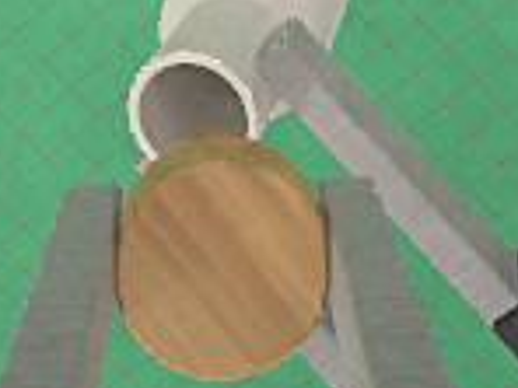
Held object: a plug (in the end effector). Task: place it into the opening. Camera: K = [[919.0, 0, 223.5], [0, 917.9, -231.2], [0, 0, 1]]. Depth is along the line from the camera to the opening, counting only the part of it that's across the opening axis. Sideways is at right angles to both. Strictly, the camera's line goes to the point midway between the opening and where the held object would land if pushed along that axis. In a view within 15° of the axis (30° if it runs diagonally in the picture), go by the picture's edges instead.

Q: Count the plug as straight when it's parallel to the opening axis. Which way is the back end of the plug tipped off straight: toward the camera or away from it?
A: The back end is tipped toward the camera.

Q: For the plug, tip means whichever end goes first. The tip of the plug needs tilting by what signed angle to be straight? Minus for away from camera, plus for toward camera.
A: +14°

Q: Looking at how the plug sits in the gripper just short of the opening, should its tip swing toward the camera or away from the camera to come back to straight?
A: Its tip should swing 14° toward the camera.

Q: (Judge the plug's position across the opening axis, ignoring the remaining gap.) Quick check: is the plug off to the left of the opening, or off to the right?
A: It's off to the right.

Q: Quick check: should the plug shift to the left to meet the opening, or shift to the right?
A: It should shift to the left.

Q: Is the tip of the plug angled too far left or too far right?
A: Too far left

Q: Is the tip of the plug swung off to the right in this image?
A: No.

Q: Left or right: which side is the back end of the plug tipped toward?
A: Right
